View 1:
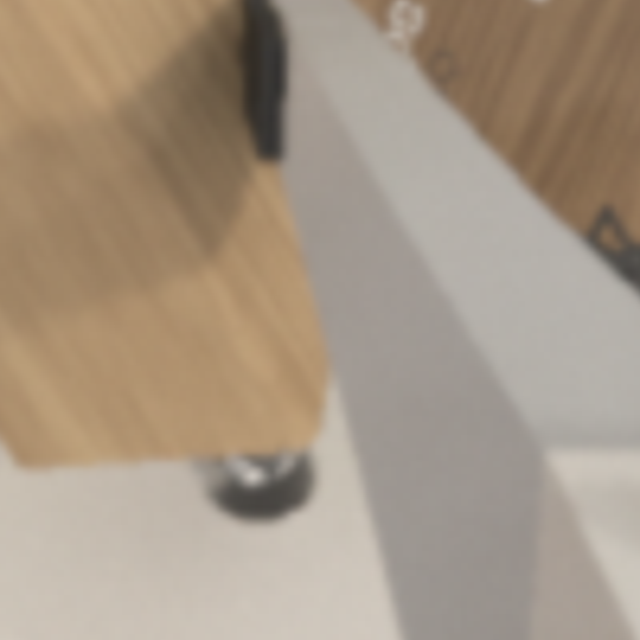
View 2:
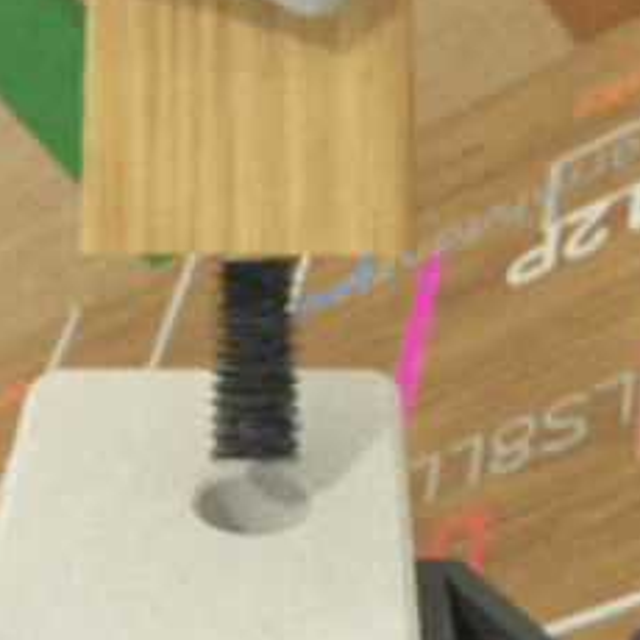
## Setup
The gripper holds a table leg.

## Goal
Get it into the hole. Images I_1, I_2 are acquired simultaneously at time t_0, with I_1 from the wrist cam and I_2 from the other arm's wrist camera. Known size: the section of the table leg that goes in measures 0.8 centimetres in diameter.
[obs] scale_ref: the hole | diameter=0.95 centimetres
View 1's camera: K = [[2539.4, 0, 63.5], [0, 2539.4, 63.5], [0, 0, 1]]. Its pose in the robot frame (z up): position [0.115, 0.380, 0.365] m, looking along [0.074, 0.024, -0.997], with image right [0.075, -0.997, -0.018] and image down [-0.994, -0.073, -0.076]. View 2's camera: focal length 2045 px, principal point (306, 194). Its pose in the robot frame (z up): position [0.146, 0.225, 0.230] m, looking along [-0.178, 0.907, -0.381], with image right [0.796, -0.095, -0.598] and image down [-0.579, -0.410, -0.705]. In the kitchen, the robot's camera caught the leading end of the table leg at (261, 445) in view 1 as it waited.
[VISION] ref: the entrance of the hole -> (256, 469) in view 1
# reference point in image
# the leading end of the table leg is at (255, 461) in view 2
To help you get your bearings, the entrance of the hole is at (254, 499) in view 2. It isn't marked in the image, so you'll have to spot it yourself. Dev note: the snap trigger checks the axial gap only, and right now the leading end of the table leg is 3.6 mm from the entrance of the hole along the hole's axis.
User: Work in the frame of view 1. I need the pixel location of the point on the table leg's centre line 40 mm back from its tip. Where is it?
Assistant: (69, 134)
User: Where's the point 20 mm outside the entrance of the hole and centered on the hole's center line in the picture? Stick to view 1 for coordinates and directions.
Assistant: (279, 330)
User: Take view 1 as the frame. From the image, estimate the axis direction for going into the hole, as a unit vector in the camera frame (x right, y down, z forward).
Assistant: [-0.03, 0.66, 0.75]
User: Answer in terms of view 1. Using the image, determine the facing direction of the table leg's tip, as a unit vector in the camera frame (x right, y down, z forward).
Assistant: [0.40, 0.66, 0.64]
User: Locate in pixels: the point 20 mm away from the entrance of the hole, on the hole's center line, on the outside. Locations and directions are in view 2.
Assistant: (252, 280)
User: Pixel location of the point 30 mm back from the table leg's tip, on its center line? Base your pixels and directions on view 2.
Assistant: (256, 91)
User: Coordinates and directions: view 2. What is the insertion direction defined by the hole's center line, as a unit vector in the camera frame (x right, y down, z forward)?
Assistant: [0.00, 0.91, 0.41]
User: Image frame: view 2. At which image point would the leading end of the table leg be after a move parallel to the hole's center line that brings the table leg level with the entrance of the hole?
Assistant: (255, 499)
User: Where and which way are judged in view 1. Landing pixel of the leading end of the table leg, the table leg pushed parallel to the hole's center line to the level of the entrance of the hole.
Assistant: (257, 469)
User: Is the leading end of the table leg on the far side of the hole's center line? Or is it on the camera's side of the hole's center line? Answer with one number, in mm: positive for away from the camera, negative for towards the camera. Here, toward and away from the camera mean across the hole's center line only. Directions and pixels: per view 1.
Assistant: 0.1
